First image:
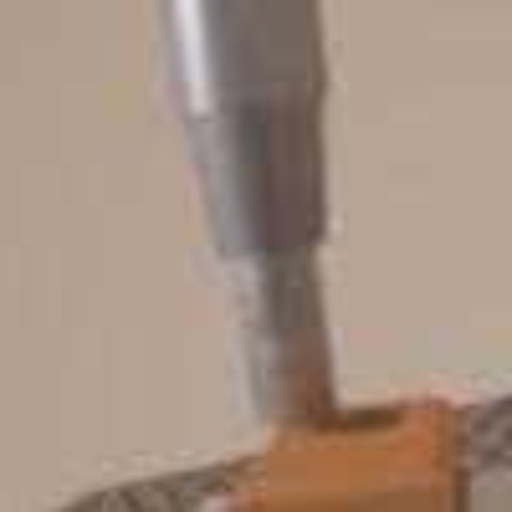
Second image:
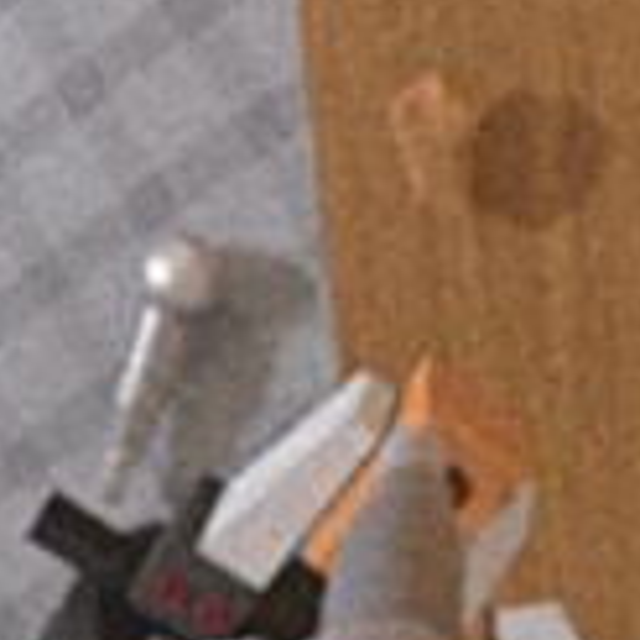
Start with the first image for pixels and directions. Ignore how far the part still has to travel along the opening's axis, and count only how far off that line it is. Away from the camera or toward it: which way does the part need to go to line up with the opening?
toward
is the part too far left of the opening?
yes
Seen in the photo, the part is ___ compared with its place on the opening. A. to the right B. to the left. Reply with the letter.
B
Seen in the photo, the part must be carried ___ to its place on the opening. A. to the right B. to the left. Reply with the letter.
A
